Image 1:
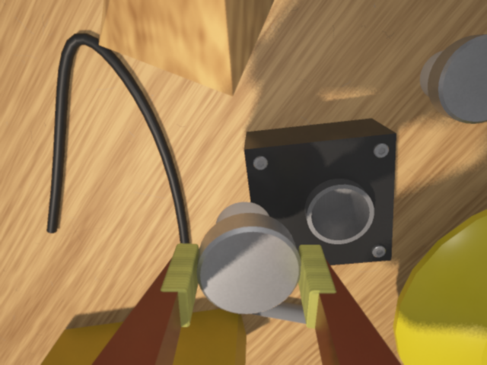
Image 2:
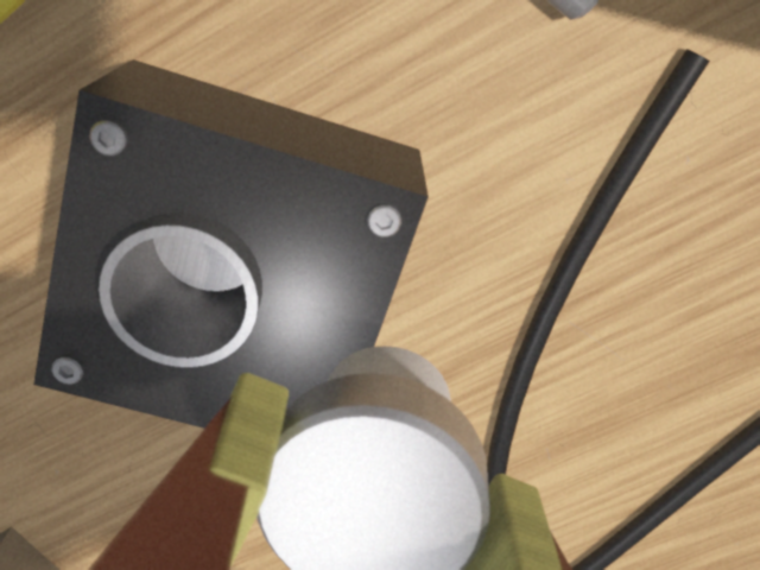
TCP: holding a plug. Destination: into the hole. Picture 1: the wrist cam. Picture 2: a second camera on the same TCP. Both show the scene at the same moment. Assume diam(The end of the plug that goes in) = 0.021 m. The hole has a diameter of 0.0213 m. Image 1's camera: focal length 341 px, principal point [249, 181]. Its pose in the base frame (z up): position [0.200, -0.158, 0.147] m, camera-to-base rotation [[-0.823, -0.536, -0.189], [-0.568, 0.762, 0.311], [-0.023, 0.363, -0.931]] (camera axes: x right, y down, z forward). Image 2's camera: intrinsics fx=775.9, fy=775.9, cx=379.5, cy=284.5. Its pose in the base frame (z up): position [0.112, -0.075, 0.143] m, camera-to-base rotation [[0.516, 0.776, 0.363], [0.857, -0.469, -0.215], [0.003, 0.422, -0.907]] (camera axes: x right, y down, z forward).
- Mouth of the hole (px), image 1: [340, 215]
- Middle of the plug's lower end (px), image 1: [243, 227]
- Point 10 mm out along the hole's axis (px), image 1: [346, 228]
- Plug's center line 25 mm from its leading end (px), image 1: [249, 271]
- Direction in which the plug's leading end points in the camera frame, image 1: [-0.09, -0.37, 0.92]
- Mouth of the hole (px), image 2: [178, 299]
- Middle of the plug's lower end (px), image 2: [387, 403]
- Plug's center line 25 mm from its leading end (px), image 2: [370, 505]
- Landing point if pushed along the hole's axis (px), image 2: [386, 374]
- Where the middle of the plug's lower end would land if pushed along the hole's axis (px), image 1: [244, 216]

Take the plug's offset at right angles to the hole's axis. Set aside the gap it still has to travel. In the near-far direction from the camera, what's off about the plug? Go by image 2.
It's too far from the camera.

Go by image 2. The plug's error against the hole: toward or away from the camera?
Away

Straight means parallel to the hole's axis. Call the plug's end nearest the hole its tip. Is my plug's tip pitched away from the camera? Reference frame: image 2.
Yes.

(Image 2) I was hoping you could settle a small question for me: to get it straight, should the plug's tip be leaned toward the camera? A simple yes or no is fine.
Yes
